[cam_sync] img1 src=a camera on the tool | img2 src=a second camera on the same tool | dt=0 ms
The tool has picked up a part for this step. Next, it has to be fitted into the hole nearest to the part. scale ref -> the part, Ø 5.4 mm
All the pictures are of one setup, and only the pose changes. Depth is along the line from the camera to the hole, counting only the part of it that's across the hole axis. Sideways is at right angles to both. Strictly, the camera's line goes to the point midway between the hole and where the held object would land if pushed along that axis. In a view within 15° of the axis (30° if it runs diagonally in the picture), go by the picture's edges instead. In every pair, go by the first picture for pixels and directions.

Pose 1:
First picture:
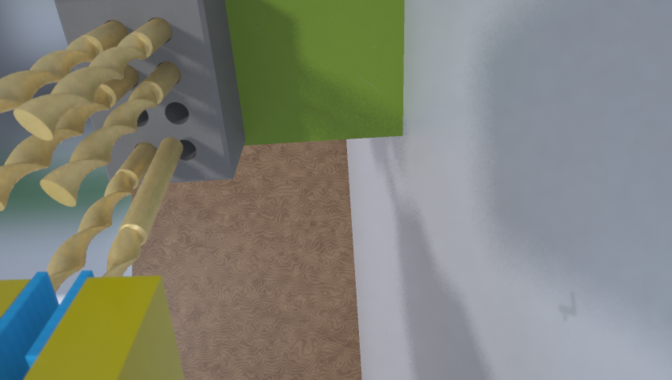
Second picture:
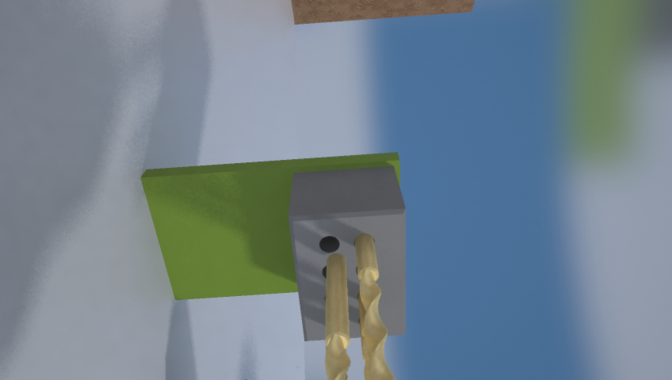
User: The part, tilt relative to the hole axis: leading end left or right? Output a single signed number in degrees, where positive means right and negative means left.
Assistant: -4.0

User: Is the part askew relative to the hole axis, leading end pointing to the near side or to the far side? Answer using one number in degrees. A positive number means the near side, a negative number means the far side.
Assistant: 4.4

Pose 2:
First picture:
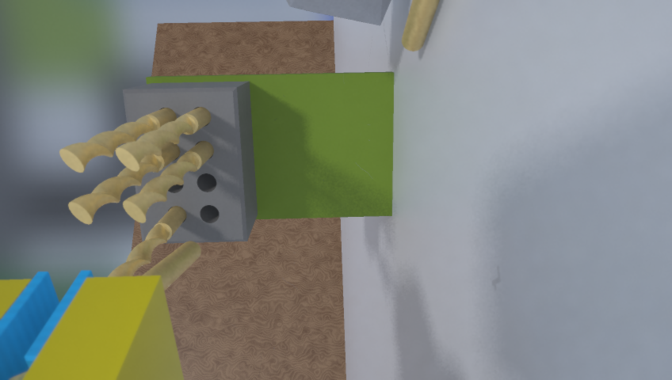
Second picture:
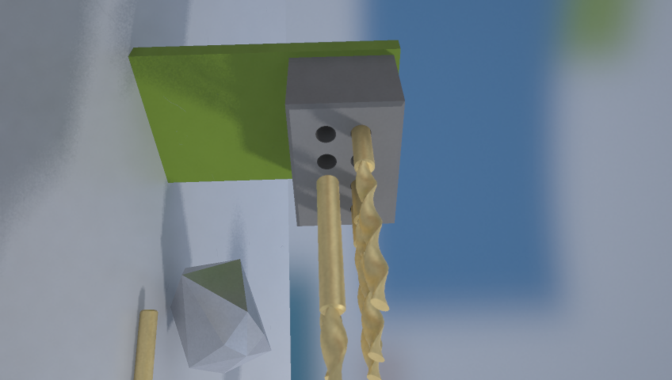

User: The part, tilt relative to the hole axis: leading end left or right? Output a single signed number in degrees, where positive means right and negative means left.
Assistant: 0.8

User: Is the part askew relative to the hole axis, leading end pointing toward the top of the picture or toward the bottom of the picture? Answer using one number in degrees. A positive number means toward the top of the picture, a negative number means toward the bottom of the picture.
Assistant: -9.3

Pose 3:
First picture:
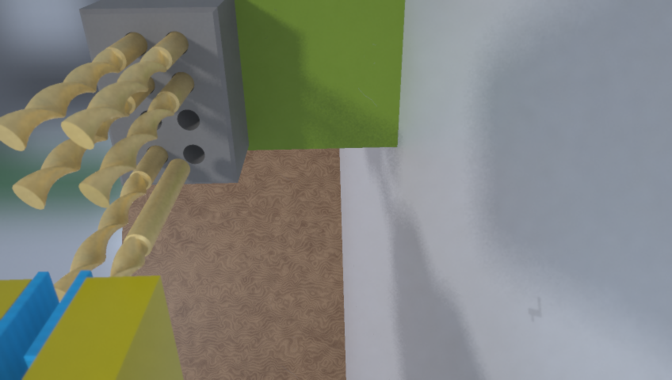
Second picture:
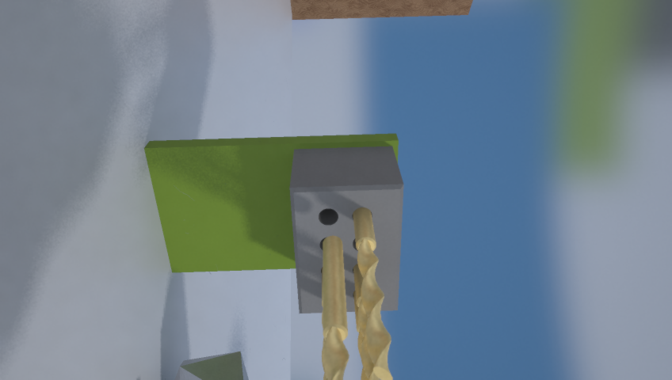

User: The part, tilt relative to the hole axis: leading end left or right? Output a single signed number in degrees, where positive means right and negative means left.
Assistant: 0.0

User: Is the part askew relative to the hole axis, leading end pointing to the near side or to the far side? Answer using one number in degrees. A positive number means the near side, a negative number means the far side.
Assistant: 0.0

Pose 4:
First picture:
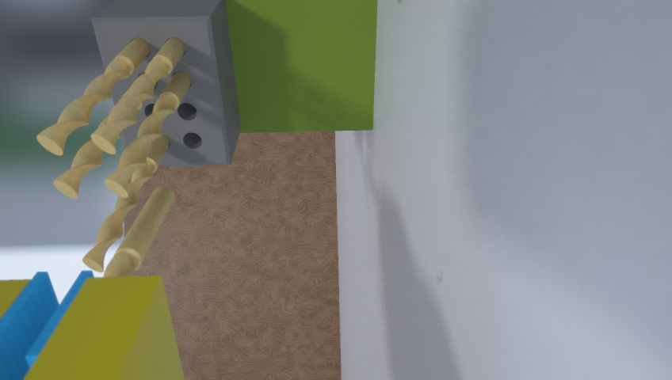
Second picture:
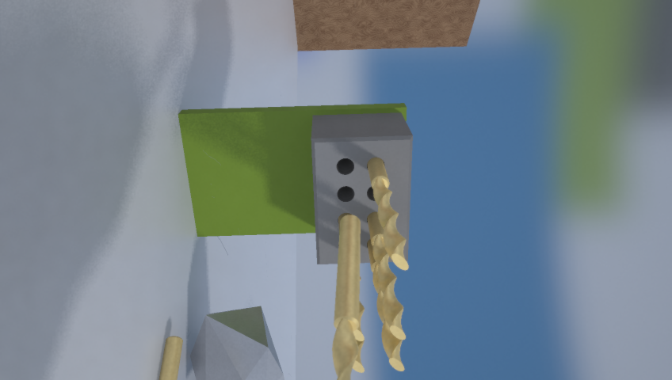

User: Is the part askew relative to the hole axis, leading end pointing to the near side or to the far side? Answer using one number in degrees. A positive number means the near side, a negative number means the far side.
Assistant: -12.3

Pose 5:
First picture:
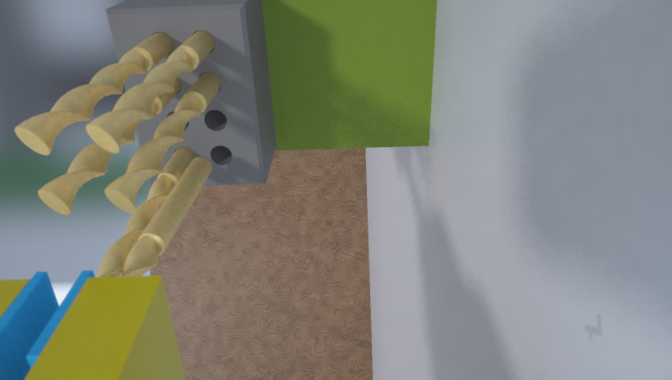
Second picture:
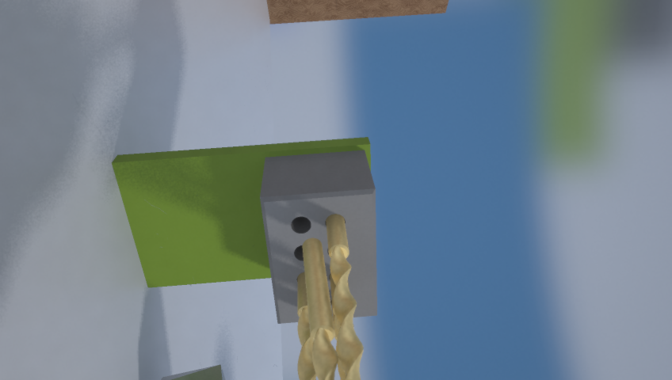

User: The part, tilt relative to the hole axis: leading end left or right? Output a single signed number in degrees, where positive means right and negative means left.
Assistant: 2.0

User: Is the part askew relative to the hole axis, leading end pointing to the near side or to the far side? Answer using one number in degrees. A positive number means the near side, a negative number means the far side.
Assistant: 1.5

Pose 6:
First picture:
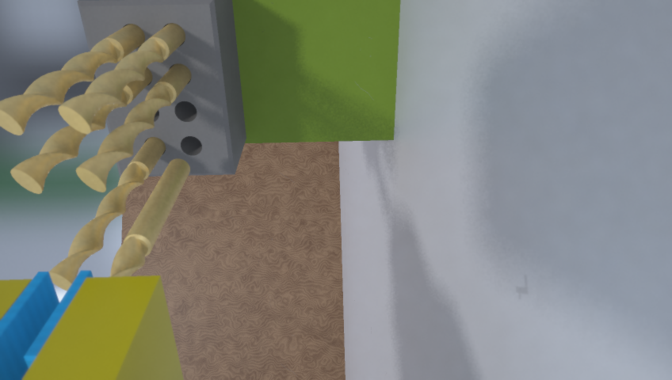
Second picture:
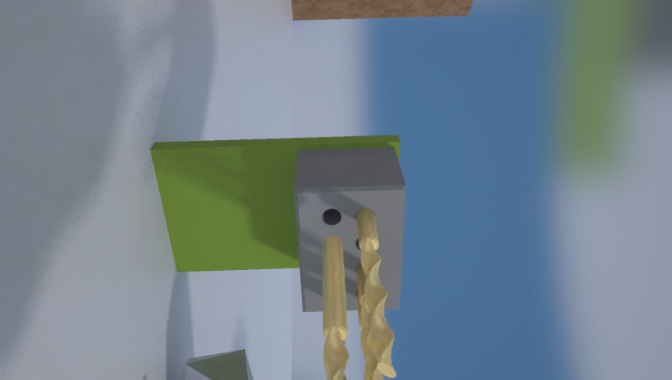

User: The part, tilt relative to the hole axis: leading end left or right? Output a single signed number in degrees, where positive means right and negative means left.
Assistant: 0.0

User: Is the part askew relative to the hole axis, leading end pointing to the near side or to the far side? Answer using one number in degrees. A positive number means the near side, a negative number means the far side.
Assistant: 0.0
